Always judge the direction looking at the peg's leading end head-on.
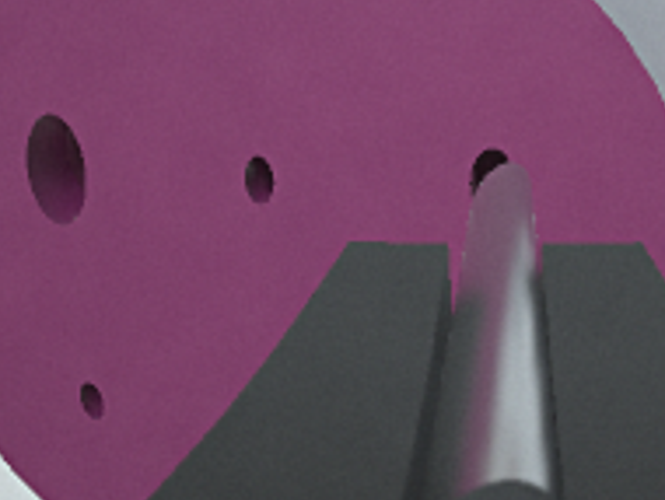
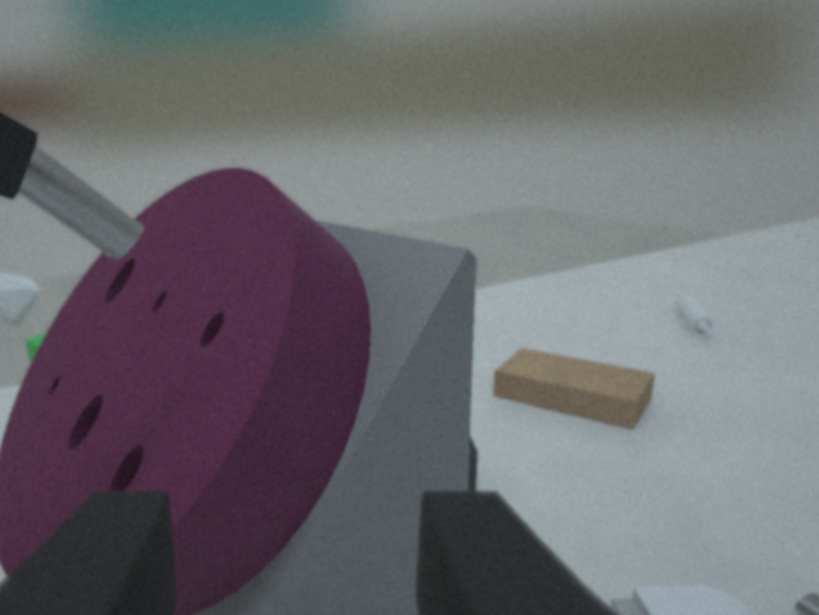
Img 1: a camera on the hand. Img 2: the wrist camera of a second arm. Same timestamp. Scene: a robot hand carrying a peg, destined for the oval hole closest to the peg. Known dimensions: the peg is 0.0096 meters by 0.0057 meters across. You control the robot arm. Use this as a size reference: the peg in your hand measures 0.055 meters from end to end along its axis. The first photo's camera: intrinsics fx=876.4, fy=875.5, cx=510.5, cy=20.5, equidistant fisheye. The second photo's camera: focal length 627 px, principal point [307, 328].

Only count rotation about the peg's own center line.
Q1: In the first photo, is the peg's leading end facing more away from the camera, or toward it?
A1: away

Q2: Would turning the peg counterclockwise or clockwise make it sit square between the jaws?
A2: clockwise

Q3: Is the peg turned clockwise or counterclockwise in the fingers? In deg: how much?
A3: counterclockwise, 21 degrees
